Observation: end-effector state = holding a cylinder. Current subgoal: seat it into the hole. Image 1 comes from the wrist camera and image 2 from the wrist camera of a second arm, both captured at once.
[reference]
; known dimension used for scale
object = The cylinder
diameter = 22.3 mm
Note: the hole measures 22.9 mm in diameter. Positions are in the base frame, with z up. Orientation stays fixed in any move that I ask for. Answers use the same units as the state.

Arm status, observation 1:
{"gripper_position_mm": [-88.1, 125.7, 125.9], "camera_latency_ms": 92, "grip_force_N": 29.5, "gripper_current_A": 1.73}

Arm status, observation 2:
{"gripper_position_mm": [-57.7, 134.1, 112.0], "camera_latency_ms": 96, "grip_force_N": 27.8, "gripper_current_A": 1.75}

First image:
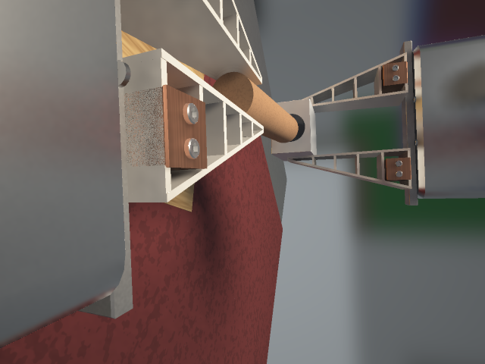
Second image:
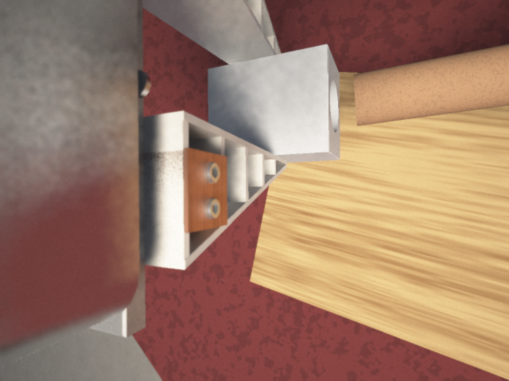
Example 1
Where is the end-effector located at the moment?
[-57.7, 134.1, 112.0]

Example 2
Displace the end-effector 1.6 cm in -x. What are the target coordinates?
[-73.7, 134.1, 112.0]
